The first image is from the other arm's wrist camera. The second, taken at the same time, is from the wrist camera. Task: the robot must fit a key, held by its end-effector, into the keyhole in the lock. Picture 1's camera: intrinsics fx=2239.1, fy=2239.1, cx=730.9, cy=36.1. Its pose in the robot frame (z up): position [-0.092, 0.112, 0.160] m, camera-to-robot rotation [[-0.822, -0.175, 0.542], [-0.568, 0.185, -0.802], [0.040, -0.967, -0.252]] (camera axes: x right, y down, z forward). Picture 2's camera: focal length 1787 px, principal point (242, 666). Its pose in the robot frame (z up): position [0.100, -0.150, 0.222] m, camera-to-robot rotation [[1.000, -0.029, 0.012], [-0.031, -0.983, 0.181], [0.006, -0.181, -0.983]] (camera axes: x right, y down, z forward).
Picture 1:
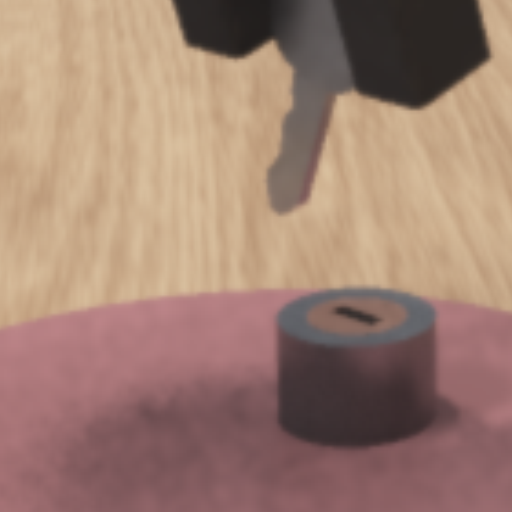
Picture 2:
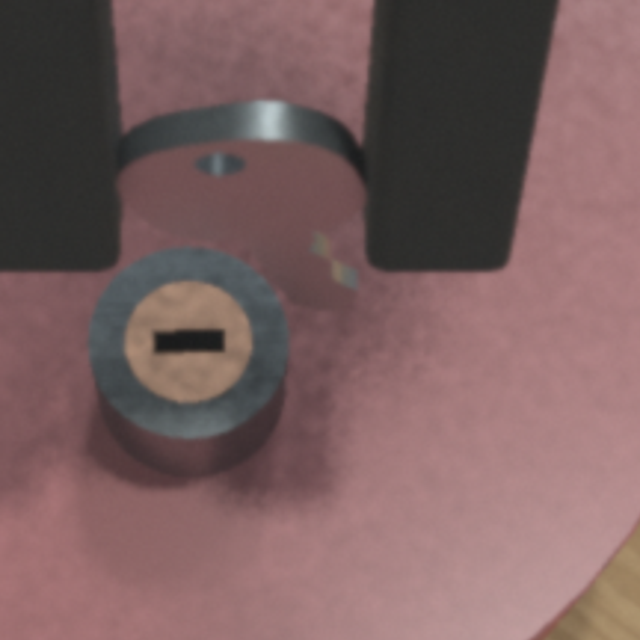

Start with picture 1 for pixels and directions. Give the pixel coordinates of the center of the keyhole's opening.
(357, 315)
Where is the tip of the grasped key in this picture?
(280, 210)
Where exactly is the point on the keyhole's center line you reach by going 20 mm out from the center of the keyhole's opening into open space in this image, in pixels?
(356, 167)
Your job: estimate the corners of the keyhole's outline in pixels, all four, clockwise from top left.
(329, 311), (343, 306), (385, 319), (371, 325)
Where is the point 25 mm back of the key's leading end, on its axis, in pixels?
(324, 44)
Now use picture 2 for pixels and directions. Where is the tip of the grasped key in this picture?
(334, 301)
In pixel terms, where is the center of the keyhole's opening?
(188, 341)
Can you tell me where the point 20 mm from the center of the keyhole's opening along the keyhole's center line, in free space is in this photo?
(183, 261)
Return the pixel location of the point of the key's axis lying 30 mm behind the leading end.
(240, 173)
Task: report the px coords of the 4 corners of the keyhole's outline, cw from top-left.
(151, 330), (224, 328), (225, 352), (152, 354)
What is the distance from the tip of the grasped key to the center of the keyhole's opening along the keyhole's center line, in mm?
11 mm
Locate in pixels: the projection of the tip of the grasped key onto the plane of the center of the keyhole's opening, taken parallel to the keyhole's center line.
(328, 342)
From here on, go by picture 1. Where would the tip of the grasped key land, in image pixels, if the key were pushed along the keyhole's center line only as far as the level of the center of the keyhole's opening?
(281, 288)
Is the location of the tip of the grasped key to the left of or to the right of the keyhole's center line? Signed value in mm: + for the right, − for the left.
-10
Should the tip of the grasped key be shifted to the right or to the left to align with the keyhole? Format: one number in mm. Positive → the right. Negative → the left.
10
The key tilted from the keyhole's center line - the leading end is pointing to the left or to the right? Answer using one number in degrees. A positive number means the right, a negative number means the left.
-13
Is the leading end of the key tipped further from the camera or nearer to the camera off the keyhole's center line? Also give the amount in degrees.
further, 12°
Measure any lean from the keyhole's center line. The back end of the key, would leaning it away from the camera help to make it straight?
Yes
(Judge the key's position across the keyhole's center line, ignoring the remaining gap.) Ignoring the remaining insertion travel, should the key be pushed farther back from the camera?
No.
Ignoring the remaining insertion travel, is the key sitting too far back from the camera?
Yes.
